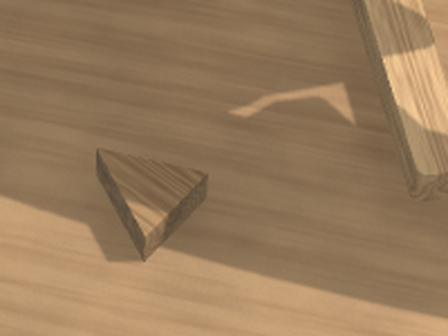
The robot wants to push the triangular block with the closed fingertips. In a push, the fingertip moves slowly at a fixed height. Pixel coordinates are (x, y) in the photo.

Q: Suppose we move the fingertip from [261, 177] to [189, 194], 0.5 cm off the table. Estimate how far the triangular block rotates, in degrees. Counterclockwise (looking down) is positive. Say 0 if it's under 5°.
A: 0
